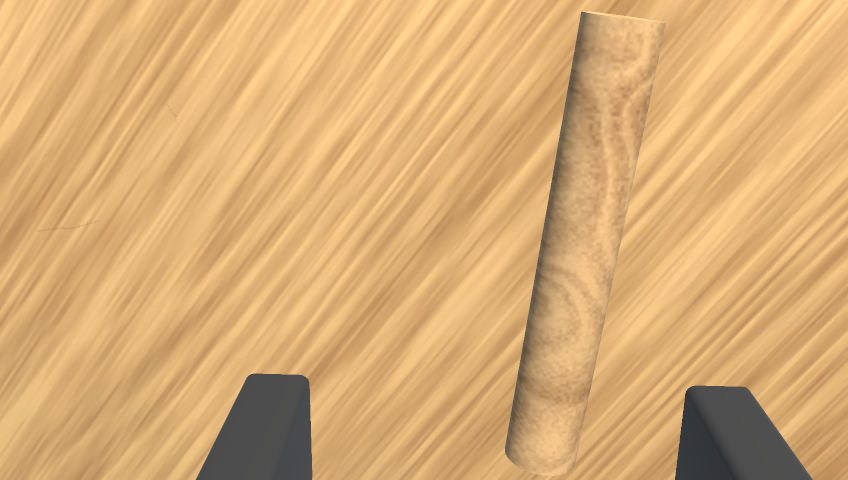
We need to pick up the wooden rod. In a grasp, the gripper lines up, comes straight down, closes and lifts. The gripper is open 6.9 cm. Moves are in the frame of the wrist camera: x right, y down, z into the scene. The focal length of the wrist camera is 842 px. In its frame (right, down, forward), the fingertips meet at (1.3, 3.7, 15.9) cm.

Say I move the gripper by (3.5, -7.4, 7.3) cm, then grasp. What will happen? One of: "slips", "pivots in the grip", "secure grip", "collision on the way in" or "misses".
secure grip

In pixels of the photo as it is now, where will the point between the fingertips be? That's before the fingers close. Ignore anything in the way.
(598, 104)

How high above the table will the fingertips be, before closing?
0.9 cm

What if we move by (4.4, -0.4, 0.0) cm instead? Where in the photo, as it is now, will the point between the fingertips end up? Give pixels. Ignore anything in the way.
(729, 410)

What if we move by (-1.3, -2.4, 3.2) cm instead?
(424, 295)

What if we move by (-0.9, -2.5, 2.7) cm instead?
(444, 291)

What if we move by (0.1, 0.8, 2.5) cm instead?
(490, 442)
